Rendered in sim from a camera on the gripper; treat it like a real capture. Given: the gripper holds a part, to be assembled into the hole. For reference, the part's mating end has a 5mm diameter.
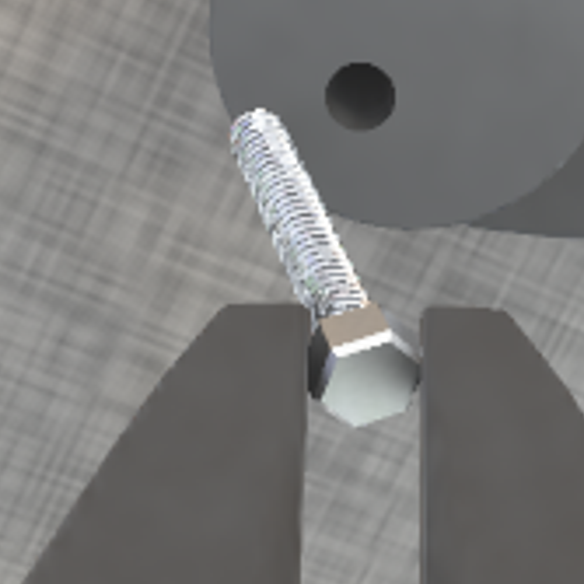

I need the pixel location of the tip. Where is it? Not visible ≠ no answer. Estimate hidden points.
(256, 132)
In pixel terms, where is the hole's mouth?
(360, 97)
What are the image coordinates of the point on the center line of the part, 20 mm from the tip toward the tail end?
(312, 255)
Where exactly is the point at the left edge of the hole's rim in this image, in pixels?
(325, 97)
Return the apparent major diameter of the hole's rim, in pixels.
71
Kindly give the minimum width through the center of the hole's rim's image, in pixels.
68
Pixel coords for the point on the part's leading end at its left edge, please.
(229, 137)
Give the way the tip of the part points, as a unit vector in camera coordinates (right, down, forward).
[-0.31, -0.57, 0.76]
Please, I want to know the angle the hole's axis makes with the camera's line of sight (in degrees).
14.3
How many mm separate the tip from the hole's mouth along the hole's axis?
Can't tell exactly when looking along the axis: probably 0 to 6 mm. A side view would settle it.
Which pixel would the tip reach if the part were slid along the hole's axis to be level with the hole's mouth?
(256, 129)
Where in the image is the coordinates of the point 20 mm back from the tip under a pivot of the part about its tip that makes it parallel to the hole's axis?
(240, 200)
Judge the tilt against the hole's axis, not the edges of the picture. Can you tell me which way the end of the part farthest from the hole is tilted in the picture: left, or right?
Right
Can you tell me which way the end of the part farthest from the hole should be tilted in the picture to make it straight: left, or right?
Left
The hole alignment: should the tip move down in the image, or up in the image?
up
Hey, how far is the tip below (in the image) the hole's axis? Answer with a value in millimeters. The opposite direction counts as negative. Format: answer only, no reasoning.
3
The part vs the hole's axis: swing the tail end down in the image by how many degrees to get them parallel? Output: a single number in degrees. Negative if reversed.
-14.6
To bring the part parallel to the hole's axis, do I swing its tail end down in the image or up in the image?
up
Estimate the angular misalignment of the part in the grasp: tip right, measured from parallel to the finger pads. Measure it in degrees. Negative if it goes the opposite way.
-16.2
